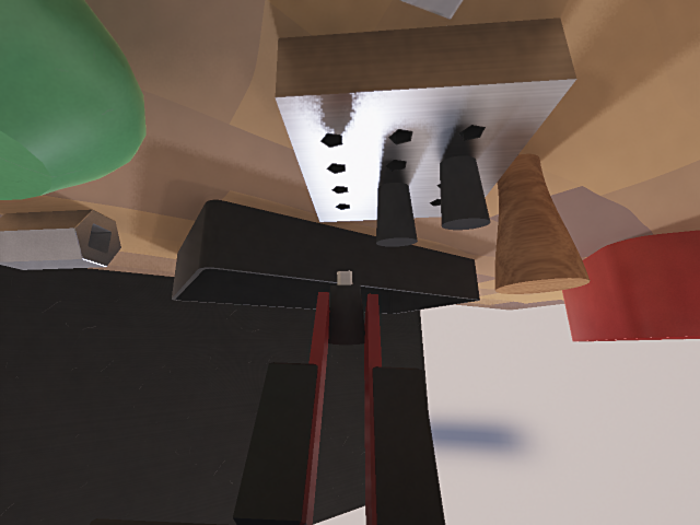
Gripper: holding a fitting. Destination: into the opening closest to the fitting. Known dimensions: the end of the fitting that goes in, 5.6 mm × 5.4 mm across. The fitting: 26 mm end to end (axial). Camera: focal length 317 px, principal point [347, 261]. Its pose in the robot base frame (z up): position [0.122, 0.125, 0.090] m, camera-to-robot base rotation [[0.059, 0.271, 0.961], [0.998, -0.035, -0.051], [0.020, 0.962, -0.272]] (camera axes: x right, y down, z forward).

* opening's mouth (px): [343, 206]
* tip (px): [344, 271]
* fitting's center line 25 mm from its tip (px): [346, 339]
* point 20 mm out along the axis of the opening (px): [343, 253]
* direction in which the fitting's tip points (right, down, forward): [-0.03, -1.00, 0.08]
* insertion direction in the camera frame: [-0.02, -0.96, 0.27]
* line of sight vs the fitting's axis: 87 degrees
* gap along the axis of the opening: 28.3 mm

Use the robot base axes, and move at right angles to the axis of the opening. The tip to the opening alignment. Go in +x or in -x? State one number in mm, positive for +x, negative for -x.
4.0

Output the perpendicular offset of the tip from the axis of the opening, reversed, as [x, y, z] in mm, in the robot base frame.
[4.0, -0.4, 0.0]

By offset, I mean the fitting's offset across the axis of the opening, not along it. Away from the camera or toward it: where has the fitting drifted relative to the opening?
Toward it

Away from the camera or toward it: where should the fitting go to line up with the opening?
Away from it

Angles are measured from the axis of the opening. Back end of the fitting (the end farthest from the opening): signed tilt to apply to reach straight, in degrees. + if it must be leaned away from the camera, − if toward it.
-11°

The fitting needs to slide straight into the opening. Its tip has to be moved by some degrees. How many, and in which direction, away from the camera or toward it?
11 degrees, away from the camera.

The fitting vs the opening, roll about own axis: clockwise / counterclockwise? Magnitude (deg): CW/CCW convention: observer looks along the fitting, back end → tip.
Unclear from this view: probably between 19 degrees clockwise and 16 degrees counterclockwise. I'd look again from closer, or from another side.

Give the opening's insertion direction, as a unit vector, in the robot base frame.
[0.00, 0.00, -1.00]
